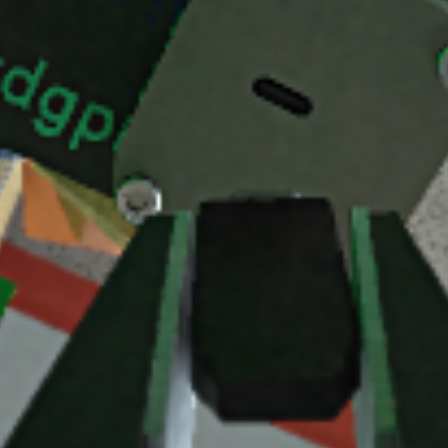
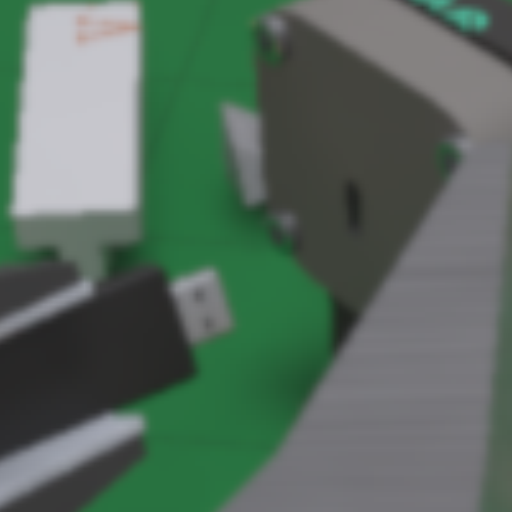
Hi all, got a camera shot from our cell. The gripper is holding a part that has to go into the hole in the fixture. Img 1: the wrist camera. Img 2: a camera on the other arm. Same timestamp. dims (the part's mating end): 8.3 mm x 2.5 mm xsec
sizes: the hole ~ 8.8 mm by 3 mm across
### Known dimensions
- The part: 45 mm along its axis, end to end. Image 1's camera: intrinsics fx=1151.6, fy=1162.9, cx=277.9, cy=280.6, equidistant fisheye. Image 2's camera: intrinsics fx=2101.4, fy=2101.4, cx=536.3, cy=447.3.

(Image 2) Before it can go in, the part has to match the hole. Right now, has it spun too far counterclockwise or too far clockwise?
counterclockwise
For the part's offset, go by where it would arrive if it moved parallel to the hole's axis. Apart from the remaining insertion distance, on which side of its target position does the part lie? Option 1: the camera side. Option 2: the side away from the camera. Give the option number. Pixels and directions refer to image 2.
1
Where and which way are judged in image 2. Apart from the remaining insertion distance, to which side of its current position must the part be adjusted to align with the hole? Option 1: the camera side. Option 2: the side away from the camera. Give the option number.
2
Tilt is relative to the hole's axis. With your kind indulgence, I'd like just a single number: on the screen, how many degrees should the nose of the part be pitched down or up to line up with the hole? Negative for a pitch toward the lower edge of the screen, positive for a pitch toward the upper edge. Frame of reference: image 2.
+3°
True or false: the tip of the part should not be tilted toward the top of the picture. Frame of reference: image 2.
False
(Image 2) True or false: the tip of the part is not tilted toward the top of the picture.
True
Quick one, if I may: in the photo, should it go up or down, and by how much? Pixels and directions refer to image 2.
Up, 3.4 mm
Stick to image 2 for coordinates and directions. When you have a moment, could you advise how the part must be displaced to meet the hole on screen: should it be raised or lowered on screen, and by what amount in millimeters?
Raised, 3.4 mm
